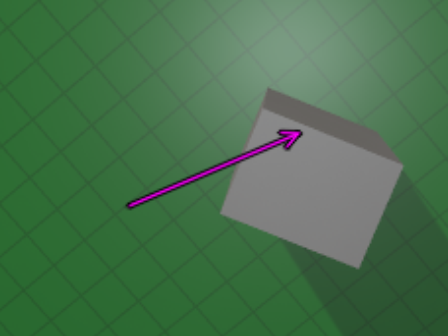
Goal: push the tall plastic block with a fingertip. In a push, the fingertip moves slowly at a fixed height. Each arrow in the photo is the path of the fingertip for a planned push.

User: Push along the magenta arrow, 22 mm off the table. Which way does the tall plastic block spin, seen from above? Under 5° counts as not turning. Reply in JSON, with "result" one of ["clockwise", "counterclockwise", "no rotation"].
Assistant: {"result": "clockwise"}

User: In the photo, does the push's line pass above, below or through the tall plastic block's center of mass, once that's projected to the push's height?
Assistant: Above it

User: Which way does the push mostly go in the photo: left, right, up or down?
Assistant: right

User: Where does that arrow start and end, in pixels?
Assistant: From (129, 205) to (298, 133)
